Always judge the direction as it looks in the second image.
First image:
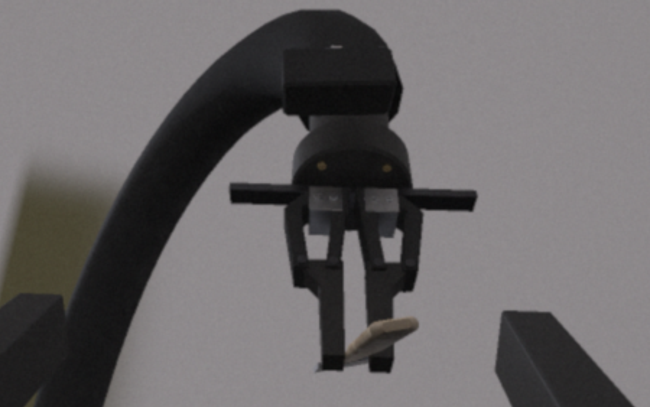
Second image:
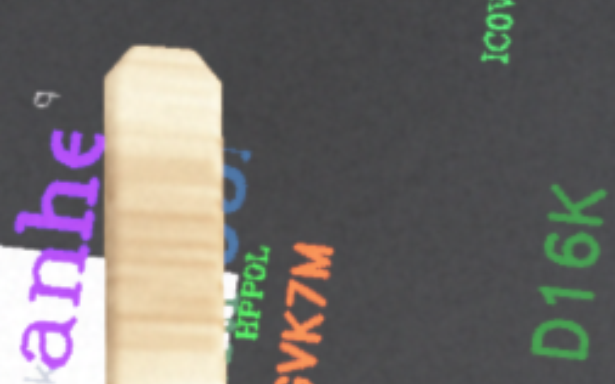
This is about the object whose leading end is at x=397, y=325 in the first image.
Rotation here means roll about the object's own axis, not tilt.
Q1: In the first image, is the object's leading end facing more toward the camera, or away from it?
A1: Toward
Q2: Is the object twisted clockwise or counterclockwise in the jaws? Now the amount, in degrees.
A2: Clockwise, 12°
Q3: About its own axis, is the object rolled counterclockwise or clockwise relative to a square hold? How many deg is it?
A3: Clockwise, 12°
